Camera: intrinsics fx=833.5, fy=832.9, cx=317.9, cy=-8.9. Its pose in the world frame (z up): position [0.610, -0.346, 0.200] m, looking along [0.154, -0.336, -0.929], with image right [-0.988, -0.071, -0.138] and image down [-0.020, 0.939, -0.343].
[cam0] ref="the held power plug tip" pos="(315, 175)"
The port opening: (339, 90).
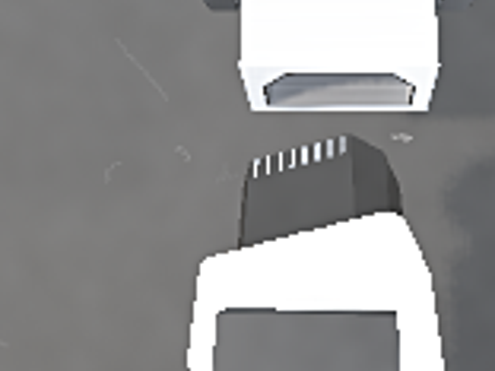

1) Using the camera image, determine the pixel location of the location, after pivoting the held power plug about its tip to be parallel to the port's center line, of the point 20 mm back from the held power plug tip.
(314, 309)
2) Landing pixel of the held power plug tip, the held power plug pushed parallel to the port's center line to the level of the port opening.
(315, 85)
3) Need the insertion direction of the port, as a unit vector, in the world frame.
[0.08, -0.99, -0.11]
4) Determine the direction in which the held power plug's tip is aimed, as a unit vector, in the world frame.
[0.15, -0.80, -0.58]
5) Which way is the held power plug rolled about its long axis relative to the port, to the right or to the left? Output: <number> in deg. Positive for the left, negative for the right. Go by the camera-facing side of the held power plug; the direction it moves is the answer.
+19.4
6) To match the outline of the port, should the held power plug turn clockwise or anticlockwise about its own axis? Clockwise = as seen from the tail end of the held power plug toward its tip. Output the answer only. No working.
clockwise
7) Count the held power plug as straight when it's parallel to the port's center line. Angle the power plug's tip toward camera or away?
toward
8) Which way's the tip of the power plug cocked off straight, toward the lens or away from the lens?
Away
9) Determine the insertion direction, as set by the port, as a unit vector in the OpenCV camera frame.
[0.00, -0.89, 0.45]
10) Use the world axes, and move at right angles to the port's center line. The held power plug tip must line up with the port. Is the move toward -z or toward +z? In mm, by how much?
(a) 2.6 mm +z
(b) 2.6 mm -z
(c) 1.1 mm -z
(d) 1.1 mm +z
b
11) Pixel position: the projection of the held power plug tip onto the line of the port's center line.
(339, 179)
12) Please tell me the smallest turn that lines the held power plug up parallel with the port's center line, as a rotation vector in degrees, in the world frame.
[-29, -2, -5]
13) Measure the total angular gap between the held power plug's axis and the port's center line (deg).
29.3°
